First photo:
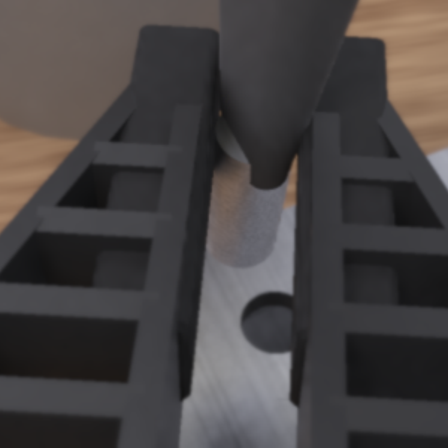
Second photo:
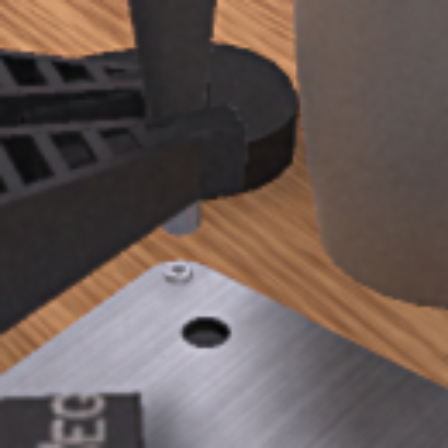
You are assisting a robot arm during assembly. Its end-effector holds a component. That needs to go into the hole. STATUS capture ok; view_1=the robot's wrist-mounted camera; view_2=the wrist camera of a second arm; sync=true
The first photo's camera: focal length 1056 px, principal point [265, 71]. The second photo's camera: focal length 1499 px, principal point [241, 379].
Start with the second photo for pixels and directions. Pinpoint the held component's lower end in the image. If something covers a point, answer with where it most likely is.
[179, 221]
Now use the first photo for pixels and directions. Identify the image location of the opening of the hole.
[275, 321]
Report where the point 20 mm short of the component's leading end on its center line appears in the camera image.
[258, 122]
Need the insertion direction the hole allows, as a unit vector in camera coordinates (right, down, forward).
[-0.03, 0.69, 0.72]
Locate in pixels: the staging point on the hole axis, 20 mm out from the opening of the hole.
[283, 227]
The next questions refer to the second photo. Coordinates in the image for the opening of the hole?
[206, 332]
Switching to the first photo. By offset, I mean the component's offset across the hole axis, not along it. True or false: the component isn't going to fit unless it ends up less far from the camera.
False
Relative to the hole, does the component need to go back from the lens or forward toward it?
Back from the lens, 3.1 mm.
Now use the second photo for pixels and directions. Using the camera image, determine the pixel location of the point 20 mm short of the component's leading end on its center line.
[177, 126]
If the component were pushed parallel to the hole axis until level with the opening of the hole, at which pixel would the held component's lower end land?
[180, 321]
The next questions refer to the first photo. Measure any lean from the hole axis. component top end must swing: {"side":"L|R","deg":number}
{"side":"L","deg":4.3}
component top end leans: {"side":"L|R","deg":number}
{"side":"R","deg":4.3}
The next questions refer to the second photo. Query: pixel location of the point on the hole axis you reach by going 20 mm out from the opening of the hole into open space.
[206, 242]
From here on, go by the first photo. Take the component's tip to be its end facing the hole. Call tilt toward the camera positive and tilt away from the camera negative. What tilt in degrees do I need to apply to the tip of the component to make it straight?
+2.5°
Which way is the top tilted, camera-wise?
Toward the camera.
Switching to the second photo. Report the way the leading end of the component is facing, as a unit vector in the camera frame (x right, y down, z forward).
[-0.01, 0.69, 0.73]
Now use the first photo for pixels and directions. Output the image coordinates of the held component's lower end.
[239, 238]
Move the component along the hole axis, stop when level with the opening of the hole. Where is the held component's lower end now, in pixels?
[236, 342]
